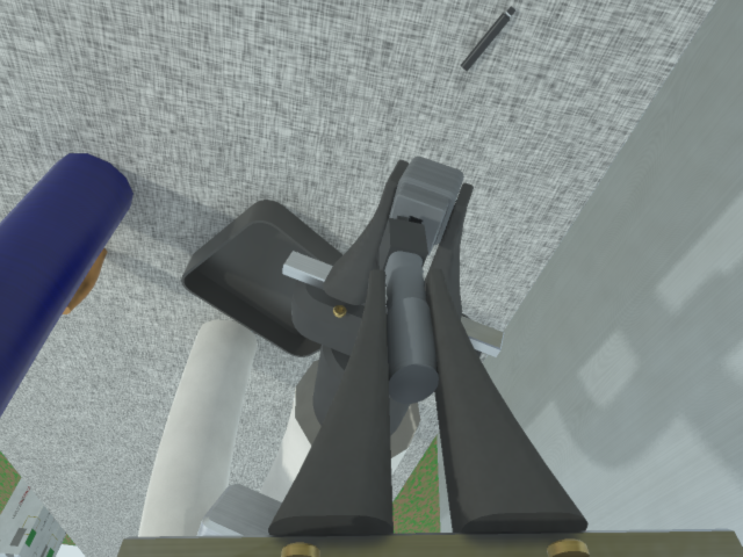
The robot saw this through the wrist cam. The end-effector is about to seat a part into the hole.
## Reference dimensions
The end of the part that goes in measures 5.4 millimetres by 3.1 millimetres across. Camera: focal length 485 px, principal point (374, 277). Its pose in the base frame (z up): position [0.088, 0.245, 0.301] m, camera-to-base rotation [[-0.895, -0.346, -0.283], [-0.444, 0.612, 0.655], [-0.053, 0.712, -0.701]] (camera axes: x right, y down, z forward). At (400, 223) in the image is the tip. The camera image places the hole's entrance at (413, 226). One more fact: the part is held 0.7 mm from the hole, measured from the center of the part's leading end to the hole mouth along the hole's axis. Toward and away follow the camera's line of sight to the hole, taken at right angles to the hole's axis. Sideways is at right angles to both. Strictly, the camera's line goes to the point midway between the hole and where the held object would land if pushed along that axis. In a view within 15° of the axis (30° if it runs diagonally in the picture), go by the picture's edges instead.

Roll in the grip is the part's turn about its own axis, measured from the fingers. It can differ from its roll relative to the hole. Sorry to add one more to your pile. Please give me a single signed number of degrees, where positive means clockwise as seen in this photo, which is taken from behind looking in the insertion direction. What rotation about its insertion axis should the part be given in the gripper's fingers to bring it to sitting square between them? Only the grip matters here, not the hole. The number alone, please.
-15
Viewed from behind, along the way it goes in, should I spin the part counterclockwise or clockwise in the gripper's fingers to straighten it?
counterclockwise
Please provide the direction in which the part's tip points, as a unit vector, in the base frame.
[0.02, 0.09, -1.00]
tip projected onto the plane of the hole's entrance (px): (400, 222)
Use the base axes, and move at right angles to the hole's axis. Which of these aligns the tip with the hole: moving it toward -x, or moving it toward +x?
-x
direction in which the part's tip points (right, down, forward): [-0.01, -0.66, 0.75]
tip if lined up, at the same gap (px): (412, 228)
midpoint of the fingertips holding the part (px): (405, 289)
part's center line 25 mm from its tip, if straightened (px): (372, 275)
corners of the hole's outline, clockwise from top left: (409, 215), (422, 220), (416, 237), (404, 233)
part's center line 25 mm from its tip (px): (404, 283)
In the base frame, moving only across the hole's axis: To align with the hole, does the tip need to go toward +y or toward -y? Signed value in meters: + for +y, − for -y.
-0.001
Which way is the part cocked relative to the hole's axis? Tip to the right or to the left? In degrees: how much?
18° left
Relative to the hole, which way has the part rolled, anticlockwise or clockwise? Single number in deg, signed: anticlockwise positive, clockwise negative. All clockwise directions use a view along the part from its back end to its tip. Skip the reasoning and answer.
-2
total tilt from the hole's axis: 18°
